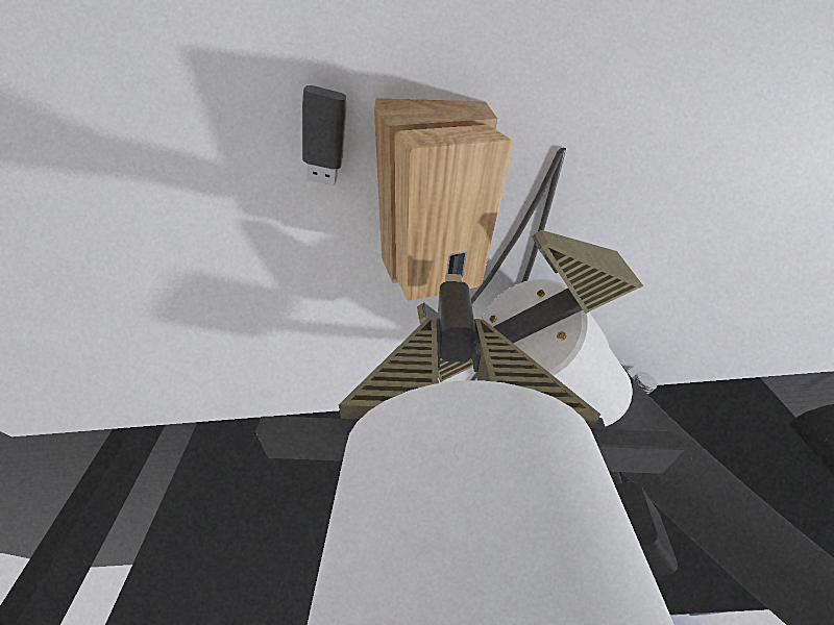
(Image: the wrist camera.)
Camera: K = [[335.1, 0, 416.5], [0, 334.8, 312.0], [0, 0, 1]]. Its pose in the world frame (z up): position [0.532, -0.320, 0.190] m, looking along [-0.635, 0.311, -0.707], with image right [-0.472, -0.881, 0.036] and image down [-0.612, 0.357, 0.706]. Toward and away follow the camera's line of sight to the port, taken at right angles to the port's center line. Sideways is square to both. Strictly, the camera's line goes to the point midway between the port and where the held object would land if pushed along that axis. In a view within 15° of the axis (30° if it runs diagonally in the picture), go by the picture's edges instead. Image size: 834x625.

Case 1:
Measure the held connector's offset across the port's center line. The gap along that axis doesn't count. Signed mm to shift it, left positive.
-7 mm

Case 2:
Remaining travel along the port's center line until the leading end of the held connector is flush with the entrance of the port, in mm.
11 mm

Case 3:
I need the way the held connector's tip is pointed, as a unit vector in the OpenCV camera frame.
[0.03, -0.61, 0.79]

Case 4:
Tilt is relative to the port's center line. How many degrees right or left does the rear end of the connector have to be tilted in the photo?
14° right.

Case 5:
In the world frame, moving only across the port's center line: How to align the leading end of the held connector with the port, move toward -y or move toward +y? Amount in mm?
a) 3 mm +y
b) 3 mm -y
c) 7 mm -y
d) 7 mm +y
c

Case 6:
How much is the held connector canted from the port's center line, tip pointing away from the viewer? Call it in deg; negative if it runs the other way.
17

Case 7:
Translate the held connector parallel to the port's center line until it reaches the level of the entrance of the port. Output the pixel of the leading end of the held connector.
(443, 273)

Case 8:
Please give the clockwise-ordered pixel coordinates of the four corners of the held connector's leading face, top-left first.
(445, 273), (461, 274), (458, 299), (443, 299)

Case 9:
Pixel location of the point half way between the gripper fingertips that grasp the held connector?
(454, 326)

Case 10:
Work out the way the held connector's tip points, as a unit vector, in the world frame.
[-0.15, 0.00, -0.99]

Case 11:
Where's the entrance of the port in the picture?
(456, 266)

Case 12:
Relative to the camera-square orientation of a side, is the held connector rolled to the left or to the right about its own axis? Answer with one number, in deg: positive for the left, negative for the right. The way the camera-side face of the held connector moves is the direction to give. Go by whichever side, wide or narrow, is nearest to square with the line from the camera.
-9
